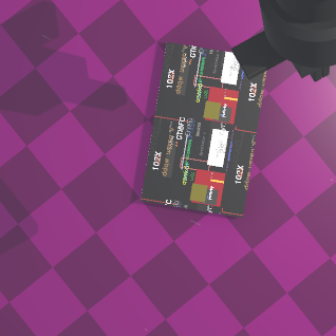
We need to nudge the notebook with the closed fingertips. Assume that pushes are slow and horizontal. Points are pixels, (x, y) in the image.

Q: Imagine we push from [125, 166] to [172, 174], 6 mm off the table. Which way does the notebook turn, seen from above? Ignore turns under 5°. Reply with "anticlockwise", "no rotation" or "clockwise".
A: anticlockwise
